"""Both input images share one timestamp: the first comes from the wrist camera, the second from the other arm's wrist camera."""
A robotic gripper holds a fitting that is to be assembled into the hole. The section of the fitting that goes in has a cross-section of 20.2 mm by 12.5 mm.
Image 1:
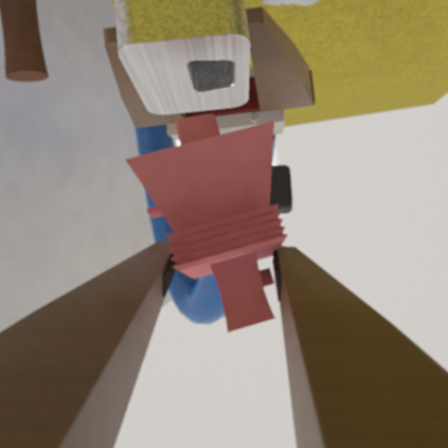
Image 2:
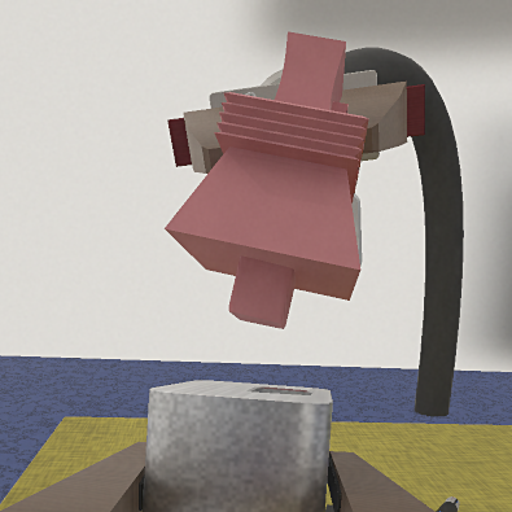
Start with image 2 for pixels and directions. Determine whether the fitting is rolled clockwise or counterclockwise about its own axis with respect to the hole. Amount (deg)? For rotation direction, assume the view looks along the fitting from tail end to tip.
0.0°
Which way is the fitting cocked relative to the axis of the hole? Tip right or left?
Left
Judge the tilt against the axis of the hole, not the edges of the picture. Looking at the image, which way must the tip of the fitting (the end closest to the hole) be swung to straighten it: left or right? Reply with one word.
right
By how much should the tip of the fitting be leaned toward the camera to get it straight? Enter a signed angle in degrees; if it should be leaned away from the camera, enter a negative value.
-1.5°
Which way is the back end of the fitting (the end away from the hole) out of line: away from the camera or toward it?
Away from the camera
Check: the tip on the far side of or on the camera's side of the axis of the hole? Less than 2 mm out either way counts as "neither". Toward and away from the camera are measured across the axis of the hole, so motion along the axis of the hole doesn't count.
neither
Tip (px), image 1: [197, 127]
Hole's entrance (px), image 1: [212, 76]
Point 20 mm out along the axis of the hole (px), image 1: [219, 134]
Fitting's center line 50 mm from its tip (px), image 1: [238, 279]
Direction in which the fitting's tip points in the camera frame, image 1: [-0.27, -0.93, 0.23]
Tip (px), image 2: [258, 321]
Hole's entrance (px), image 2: [281, 390]
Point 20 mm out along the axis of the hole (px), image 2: [287, 308]
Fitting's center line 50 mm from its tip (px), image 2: [304, 119]
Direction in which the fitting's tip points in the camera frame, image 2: [-0.23, 0.97, 0.01]
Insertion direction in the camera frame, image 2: [-0.07, 1.00, 0.03]
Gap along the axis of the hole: 16.5 mm
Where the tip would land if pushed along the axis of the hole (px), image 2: [253, 389]
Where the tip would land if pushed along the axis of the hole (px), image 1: [192, 79]
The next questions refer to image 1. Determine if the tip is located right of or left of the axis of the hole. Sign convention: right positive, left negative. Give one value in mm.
-6.8
